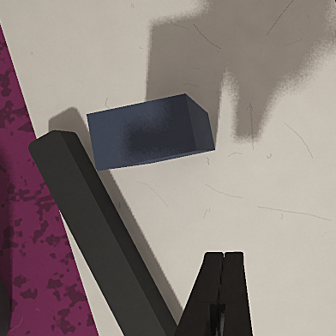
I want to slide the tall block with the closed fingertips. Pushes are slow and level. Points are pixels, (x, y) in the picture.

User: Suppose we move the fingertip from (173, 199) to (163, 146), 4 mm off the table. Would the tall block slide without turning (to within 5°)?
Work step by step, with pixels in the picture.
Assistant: In the picture, it goes mostly up.
The center of mass is at (164, 135). Projected to the push's height, it's at (177, 138).
The push's line passes left of the center of mass.
Pushing up, left of the center of mass, turns it clockwise.
Answer: No.
